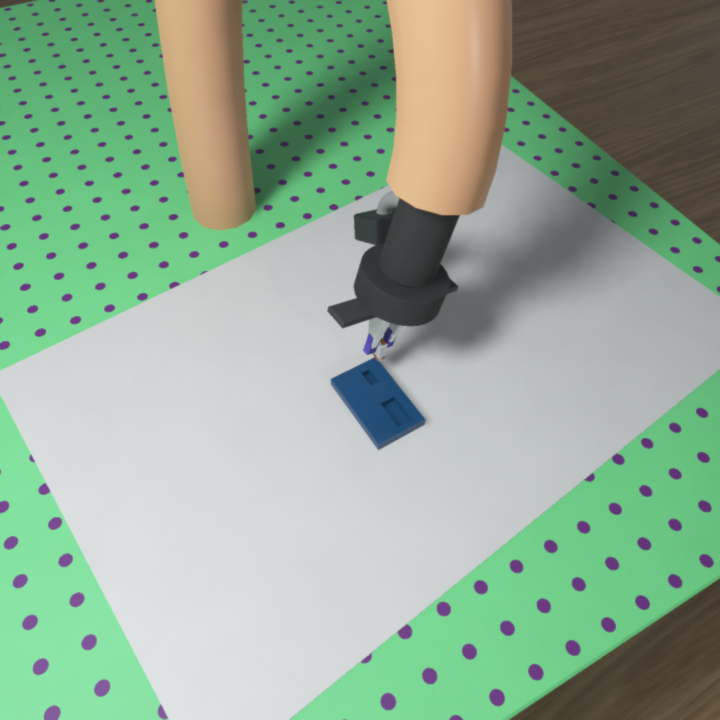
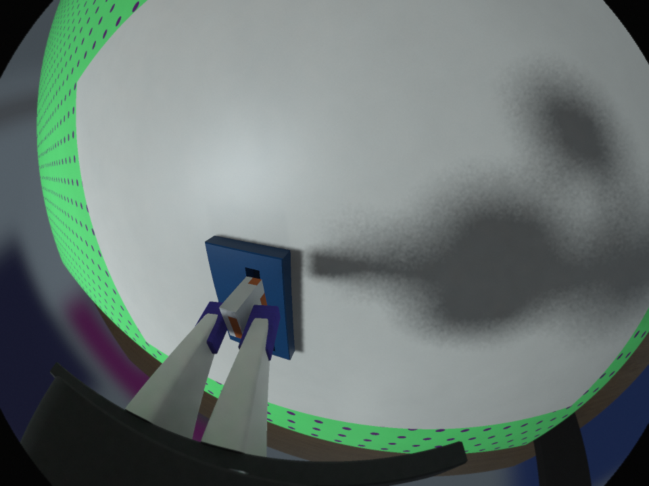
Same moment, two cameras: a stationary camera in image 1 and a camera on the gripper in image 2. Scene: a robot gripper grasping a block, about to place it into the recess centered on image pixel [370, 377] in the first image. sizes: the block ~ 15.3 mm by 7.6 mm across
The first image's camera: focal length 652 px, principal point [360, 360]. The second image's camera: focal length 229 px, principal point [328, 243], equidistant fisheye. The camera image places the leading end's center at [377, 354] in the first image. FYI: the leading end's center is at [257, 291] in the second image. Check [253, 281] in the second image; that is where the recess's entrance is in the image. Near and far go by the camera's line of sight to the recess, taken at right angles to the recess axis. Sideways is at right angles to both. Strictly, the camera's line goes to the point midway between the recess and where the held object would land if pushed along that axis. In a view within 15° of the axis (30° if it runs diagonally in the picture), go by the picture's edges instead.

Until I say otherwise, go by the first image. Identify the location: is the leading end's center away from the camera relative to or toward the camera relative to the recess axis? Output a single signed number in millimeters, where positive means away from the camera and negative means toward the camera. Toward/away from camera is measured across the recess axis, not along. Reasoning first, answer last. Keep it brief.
The first image: leading end at [377, 354], recess at [370, 377]
The second image: leading end at [257, 291], recess at [253, 281]
Let g be the gap along the axis, d the offset away from the first image's camera, and s the offset to the right in the first image
s ≈ 4.9 mm
In the first image it looks 21.3 mm out along the axis: 0.58 g + 0.82 d - 0.01 s = 21.3
In the second image it looks 2.1 mm out along the axis: 0.74 g - 0.67 d - 0.04 s = 2.1
Solving: g = 16.3 mm, d = 14.5 mm
=> 14.5

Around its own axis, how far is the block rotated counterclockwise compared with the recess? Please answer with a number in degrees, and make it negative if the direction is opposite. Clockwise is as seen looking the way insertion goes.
3
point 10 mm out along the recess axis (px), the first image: [370, 371]
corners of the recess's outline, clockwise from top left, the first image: [361, 373], [369, 369], [379, 381], [370, 385]
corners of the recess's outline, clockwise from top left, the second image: [244, 267], [259, 270], [262, 295], [248, 292]
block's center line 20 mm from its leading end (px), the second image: [234, 322]
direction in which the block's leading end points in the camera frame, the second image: [0.23, -0.44, 0.86]
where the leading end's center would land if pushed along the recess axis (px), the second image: [273, 272]
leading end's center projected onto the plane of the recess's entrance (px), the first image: [376, 364]
